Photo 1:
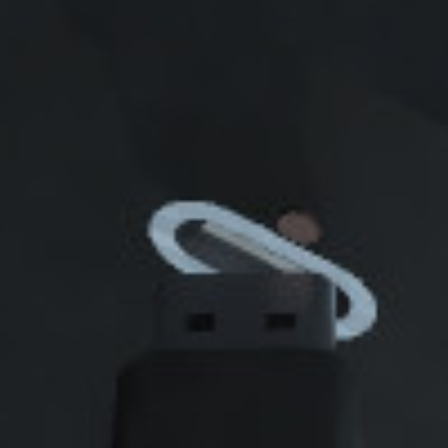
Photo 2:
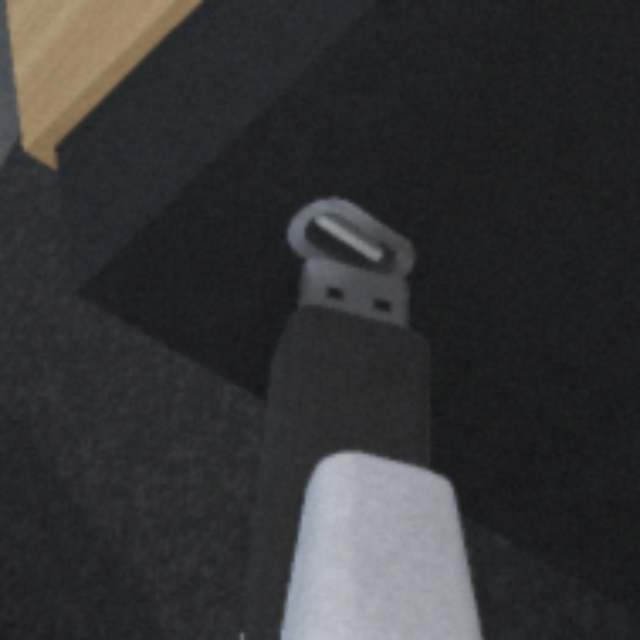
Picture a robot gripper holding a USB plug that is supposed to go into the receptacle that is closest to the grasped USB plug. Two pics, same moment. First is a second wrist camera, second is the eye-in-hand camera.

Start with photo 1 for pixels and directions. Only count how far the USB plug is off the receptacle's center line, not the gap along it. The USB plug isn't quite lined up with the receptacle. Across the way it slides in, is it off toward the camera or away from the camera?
toward
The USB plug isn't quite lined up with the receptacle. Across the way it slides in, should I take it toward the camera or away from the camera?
away
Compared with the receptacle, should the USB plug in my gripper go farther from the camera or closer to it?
It should go farther from the camera.
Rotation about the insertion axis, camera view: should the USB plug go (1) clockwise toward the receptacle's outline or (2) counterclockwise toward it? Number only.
1
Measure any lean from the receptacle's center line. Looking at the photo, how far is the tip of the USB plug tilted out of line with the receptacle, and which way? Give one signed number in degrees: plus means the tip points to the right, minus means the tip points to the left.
-12°
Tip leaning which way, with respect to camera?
Away from the camera.
